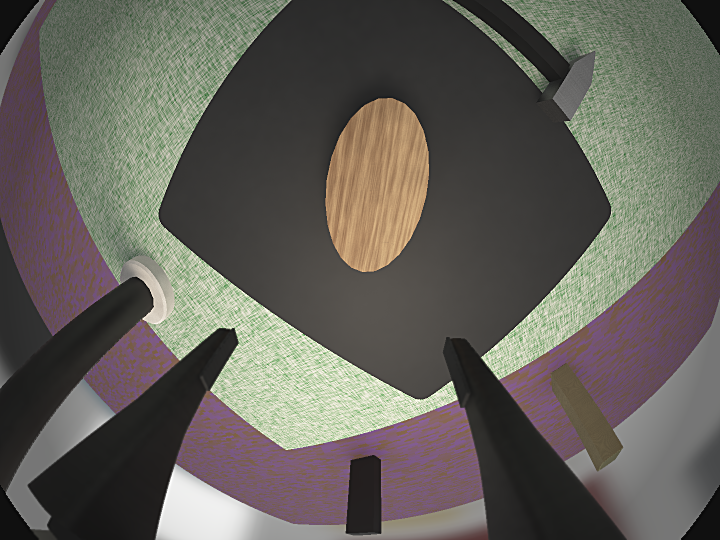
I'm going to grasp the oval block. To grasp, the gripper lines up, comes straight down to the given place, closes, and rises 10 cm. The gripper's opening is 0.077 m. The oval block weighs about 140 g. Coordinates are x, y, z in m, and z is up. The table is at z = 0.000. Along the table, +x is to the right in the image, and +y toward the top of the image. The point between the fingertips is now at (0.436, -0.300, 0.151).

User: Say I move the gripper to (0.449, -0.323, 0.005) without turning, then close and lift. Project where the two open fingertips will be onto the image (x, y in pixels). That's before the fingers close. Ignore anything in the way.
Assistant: (328, 257) and (413, 259)

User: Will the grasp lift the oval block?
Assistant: No.

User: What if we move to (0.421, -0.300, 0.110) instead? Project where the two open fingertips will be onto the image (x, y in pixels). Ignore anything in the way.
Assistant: (245, 286) and (394, 291)

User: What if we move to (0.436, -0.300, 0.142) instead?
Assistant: (246, 321) and (438, 328)

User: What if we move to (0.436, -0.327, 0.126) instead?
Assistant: (270, 347) and (422, 353)

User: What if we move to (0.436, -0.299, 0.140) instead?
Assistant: (247, 318) and (437, 325)

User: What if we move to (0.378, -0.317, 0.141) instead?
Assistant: (164, 337) and (297, 357)

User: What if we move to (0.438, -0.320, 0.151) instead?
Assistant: (254, 373) and (440, 382)

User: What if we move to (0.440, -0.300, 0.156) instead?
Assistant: (242, 344) and (459, 353)

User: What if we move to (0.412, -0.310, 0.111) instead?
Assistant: (234, 302) and (375, 309)
